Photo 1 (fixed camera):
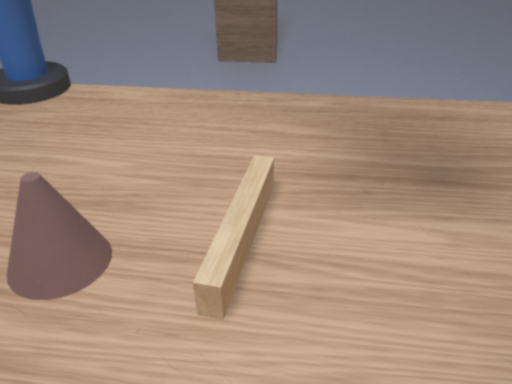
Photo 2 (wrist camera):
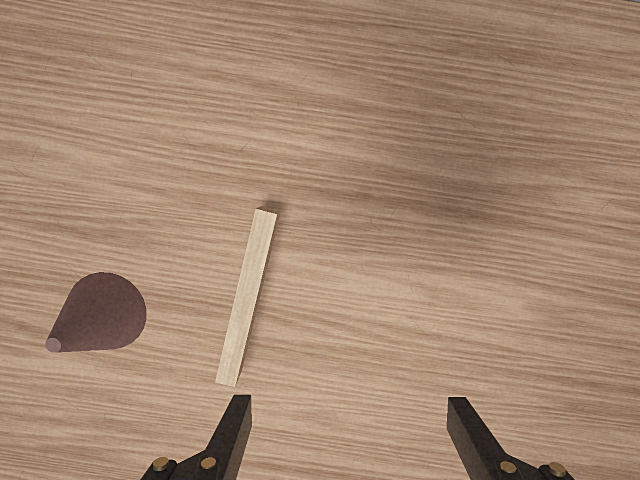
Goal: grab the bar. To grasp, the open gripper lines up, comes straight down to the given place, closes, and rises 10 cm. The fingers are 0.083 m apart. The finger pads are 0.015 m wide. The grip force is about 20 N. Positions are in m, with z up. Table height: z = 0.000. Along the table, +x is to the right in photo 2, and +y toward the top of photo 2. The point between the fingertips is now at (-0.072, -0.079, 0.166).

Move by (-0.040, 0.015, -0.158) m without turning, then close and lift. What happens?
It's held firmly, and lifts cleanly.
